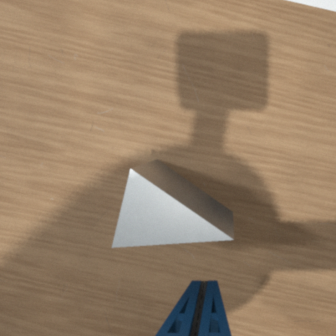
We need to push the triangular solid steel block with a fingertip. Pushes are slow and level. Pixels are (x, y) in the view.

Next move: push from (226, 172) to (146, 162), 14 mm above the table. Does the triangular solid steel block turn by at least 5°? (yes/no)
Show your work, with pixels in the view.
In the view, it goes mostly left.
The center of mass is at (169, 206). Projected to the push's height, it's at (172, 203).
The push's line passes above the center of mass.
Pushing left, above the center of mass, turns it counterclockwise.
Answer: yes
